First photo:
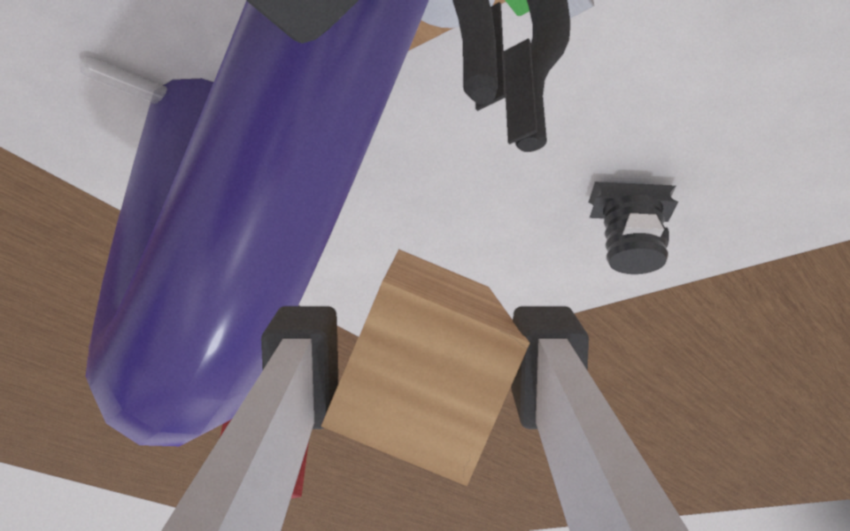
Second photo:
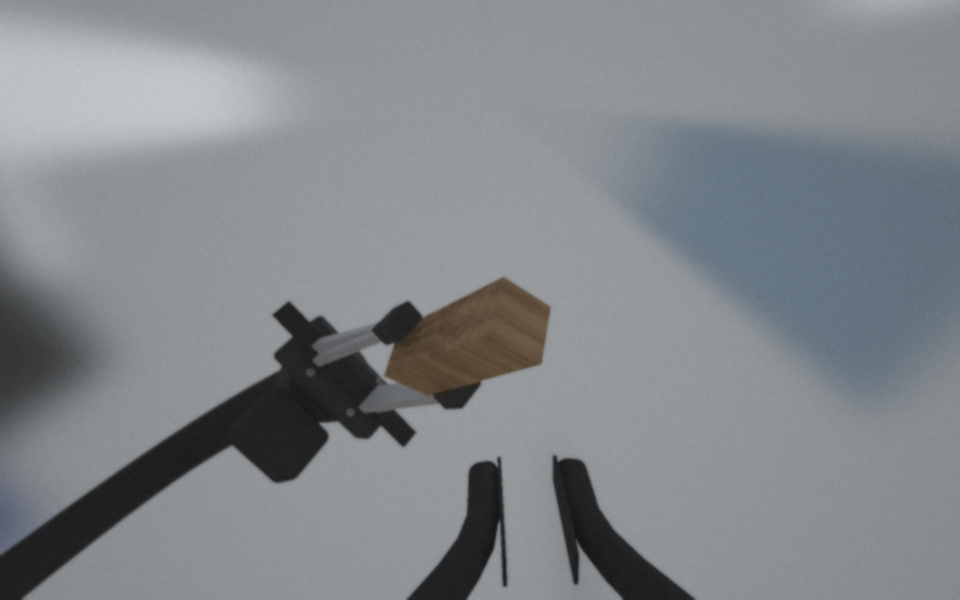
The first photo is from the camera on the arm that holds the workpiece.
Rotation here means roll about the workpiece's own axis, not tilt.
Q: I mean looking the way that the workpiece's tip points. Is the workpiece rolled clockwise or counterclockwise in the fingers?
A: Clockwise
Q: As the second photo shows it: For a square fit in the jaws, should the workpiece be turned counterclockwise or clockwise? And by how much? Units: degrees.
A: 23 deg clockwise
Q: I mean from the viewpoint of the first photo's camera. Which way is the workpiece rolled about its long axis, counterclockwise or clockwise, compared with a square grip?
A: Clockwise
